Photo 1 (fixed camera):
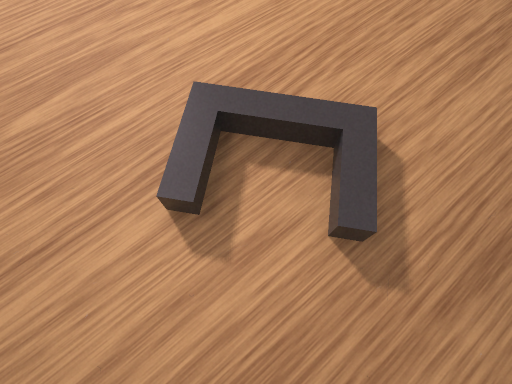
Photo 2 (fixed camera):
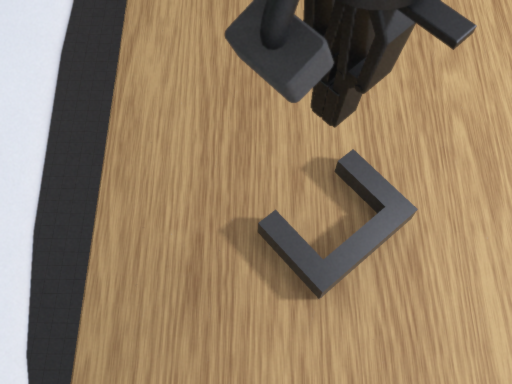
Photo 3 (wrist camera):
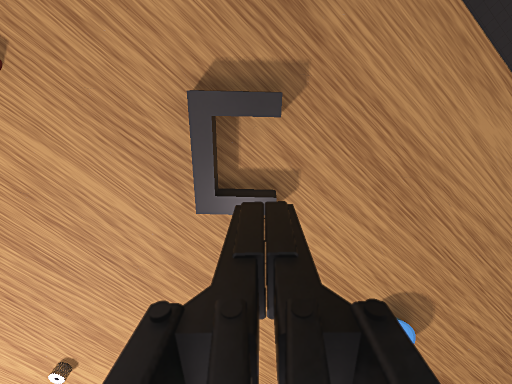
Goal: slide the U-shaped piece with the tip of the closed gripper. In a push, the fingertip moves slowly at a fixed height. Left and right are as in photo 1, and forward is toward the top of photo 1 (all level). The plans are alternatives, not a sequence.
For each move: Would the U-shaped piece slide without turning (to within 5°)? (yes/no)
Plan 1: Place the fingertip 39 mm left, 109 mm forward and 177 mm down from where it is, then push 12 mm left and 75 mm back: no
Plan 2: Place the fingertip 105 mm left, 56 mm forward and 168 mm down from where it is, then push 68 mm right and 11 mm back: yes
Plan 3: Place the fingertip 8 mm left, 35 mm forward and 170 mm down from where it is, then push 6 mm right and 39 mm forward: yes
